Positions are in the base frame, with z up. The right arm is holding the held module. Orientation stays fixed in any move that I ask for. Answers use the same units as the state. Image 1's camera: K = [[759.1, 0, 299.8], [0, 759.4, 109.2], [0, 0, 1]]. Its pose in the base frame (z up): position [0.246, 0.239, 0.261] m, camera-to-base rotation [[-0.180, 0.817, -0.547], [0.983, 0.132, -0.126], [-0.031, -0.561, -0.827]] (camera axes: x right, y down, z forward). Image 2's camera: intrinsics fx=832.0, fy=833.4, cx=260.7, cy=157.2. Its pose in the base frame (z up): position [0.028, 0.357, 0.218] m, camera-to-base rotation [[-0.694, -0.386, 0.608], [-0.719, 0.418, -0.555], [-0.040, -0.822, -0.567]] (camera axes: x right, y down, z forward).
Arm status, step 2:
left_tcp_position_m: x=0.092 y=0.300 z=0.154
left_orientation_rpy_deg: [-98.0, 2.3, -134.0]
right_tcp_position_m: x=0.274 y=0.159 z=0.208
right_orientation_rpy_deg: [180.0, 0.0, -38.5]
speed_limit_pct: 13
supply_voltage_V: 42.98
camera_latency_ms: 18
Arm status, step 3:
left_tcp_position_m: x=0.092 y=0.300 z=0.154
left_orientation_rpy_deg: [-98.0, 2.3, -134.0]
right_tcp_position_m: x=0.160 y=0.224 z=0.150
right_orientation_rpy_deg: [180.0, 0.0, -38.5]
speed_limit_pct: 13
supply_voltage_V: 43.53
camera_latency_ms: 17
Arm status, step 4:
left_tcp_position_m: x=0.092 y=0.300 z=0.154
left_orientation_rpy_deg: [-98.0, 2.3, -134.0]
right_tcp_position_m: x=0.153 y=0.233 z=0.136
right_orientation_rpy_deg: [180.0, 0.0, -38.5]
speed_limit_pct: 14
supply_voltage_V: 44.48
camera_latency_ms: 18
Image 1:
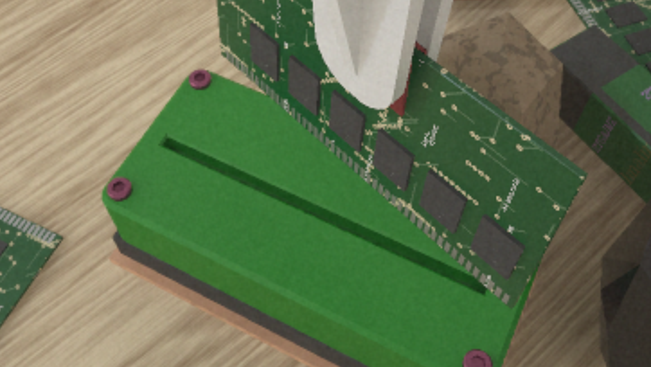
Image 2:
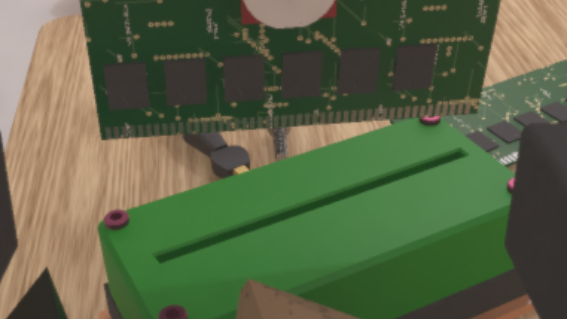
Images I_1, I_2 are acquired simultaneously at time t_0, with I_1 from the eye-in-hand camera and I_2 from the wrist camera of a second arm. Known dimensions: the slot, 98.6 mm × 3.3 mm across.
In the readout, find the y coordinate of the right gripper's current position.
0.233
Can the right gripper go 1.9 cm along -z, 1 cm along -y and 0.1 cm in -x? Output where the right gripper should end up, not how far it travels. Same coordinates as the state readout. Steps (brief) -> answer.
Now at x=0.153 y=0.233 z=0.136
Move by x=-0.001 y=-0.010 z=-0.019
x: 0.153 - 0.001 = 0.152
y: 0.233 - 0.010 = 0.223
z: 0.136 - 0.019 = 0.117
Final answer: x=0.152 y=0.223 z=0.117
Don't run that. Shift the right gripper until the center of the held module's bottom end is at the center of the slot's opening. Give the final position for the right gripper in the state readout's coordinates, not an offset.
x=0.152 y=0.224 z=0.107
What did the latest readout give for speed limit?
14%
